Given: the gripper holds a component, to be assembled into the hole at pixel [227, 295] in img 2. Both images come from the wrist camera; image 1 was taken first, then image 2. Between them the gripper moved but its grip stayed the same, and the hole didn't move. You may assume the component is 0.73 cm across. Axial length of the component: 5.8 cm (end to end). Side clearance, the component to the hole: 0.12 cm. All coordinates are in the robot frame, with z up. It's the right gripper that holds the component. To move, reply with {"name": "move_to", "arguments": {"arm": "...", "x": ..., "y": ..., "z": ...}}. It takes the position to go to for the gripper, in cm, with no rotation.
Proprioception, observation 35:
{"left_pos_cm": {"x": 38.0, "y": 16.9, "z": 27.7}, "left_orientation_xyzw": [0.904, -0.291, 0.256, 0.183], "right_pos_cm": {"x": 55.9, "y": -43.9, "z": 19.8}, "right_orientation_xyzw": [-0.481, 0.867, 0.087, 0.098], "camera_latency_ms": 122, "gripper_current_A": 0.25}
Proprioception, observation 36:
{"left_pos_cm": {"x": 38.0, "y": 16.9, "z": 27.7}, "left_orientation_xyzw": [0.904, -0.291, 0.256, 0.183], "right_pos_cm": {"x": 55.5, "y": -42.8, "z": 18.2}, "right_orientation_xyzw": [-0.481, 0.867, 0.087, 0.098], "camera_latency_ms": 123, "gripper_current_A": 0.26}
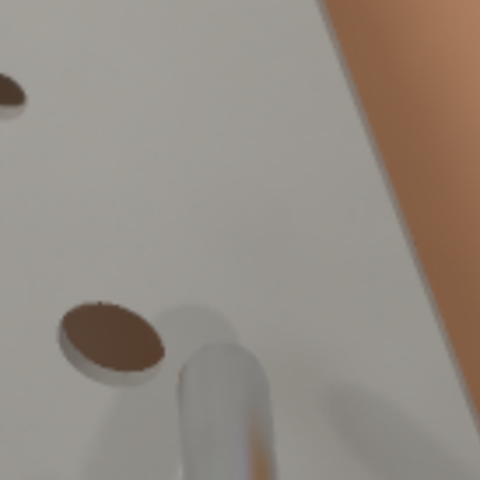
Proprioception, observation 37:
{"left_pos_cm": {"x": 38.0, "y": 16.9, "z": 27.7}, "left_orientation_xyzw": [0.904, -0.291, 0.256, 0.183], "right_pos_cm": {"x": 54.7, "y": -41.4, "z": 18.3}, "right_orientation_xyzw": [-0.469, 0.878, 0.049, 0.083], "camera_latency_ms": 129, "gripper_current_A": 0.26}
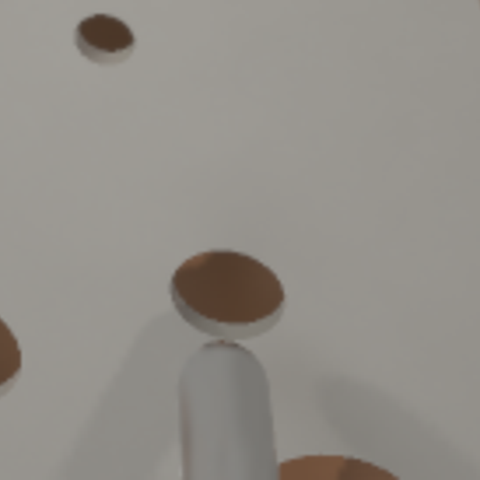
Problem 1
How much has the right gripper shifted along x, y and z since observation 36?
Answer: {"x": -0.8, "y": 1.4, "z": 0.1}

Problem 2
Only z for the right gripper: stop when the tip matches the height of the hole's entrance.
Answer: {"name": "move_to", "arguments": {"arm": "right", "x": 54.7, "y": -41.4, "z": 17.7}}

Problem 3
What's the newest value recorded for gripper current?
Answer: 0.26 A
